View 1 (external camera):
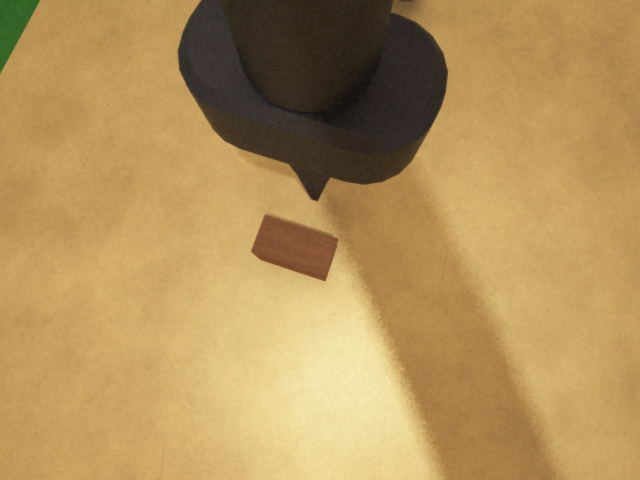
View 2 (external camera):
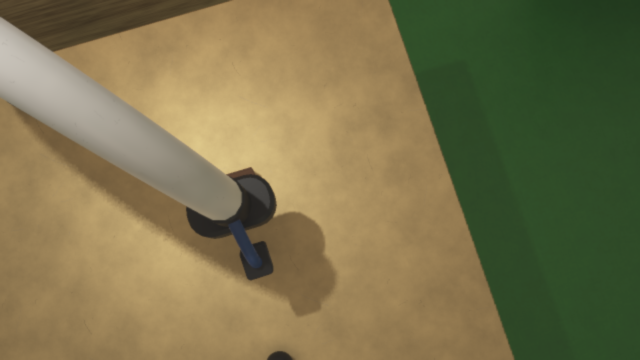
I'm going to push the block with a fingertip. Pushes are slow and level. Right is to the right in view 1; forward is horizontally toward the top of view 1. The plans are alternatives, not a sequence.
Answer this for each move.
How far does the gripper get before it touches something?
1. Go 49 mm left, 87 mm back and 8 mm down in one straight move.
About 27 mm
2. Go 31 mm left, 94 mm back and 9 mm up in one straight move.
About 27 mm
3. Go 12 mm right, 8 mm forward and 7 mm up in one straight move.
All the way
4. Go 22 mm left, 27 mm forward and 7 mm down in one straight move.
All the way
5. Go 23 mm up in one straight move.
All the way
